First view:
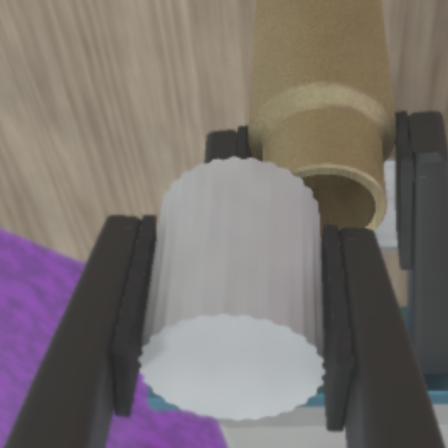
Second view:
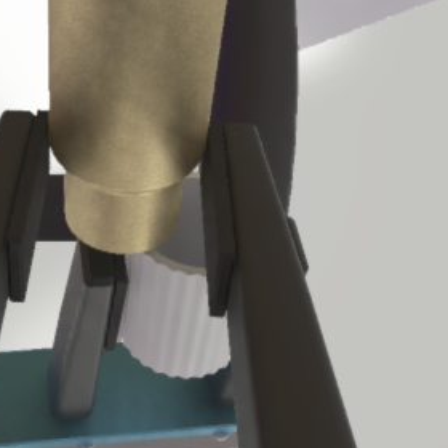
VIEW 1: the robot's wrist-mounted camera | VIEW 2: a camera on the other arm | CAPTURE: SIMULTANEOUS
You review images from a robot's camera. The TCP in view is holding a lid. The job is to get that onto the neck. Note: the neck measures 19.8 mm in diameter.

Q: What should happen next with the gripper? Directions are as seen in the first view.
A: Tilt the lid's tail end 3.2 degrees to the far side, pivoting on its leading end. Shift the lid 13 mm right and 1 mm to the near side. Then push it straight on.
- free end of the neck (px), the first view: x=323, y=210
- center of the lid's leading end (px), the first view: x=239, y=216
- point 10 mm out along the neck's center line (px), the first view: x=325, y=259
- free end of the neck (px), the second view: x=121, y=214
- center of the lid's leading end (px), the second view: x=197, y=220
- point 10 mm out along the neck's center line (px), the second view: x=119, y=254
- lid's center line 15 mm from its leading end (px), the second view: x=188, y=275
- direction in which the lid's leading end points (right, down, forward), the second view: [0.02, -0.75, -0.66]
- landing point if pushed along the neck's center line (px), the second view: x=198, y=216
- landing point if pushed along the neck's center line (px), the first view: x=239, y=212
